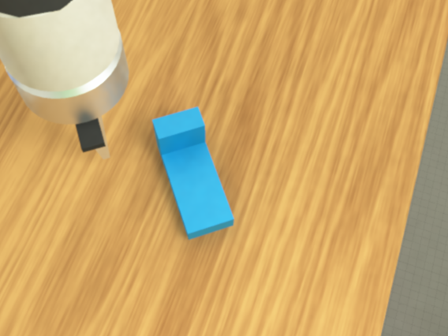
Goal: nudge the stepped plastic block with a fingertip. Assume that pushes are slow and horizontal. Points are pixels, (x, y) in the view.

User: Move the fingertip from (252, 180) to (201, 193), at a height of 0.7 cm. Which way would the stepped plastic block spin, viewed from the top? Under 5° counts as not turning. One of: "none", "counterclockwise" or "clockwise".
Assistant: clockwise
